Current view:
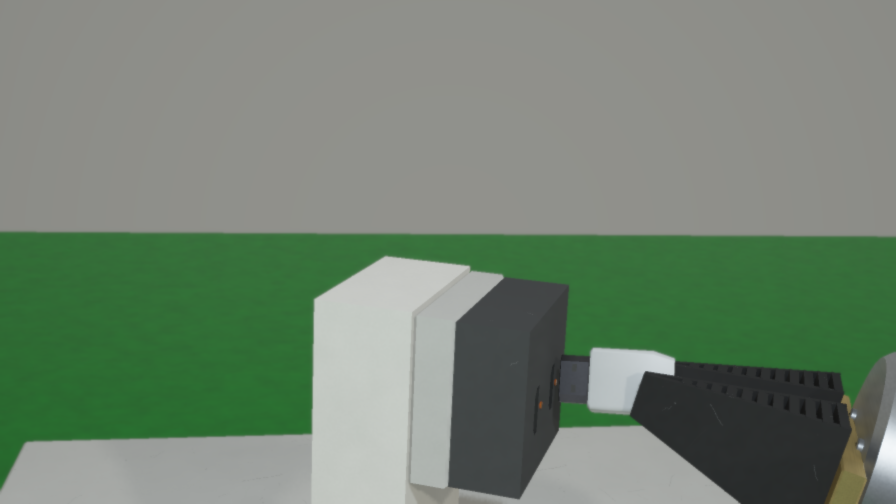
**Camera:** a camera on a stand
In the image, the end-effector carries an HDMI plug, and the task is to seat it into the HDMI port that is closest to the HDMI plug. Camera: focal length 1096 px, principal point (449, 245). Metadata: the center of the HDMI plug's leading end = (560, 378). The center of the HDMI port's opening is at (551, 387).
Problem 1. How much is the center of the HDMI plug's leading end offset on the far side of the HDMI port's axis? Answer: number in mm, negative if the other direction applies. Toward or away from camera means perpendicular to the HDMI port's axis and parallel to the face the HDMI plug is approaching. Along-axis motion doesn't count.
-2.9
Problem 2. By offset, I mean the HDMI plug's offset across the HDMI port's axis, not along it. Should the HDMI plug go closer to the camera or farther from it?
Farther
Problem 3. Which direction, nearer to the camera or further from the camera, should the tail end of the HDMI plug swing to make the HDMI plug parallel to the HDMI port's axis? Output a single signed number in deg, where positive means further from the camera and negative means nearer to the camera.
-2
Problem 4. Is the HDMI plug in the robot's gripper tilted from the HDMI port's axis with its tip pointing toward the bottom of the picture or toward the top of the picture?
down
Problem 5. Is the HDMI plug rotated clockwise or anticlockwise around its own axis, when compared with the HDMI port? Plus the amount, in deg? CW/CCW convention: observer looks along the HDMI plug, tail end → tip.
clockwise, 25 degrees
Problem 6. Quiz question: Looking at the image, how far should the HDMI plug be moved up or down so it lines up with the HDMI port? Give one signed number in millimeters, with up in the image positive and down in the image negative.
-3.2 mm
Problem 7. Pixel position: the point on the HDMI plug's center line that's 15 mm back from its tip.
(611, 381)
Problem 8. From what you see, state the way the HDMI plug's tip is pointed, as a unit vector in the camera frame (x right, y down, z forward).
[-0.97, -0.03, 0.24]
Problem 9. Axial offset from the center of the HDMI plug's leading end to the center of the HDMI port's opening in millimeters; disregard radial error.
2.8 mm
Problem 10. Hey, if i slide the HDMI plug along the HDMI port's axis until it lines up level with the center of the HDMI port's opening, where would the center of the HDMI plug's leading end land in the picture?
(551, 376)
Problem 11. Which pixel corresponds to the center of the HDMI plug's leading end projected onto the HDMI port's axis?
(560, 389)
